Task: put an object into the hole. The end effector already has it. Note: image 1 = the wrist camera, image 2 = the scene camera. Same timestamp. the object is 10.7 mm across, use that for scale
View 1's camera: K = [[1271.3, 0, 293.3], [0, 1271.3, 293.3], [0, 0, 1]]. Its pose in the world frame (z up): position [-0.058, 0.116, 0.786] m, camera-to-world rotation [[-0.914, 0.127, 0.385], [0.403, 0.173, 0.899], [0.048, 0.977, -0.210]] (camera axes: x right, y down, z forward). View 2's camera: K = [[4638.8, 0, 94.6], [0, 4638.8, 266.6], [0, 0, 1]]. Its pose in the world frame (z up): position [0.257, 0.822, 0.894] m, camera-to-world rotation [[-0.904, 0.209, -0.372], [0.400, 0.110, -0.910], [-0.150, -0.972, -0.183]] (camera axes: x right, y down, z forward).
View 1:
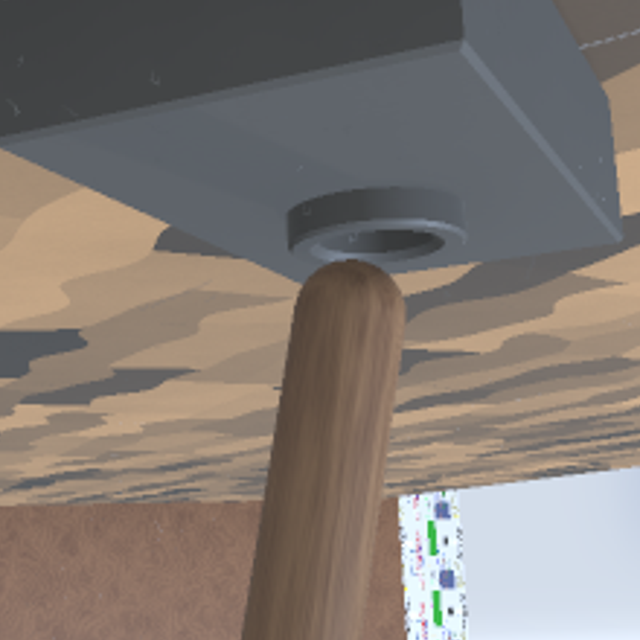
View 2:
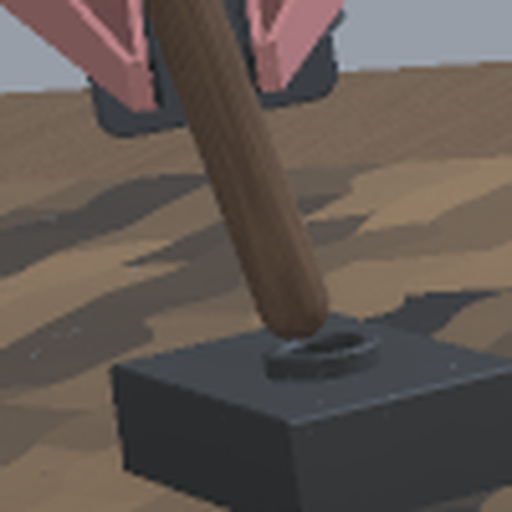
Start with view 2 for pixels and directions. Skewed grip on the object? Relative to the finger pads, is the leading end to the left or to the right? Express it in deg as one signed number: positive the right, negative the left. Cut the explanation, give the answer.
12
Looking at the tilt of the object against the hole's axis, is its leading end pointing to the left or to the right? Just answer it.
Right
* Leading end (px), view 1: (357, 262)
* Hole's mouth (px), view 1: (377, 247)
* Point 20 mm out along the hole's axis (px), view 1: (390, 457)
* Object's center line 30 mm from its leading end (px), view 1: (309, 580)
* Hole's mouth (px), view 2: (320, 344)
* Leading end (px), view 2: (306, 337)
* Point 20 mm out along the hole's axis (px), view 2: (301, 209)
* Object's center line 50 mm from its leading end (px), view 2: (187, 14)
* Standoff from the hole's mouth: 1.3 mm
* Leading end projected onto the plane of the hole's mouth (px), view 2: (307, 346)
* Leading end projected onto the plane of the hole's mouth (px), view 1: (357, 248)
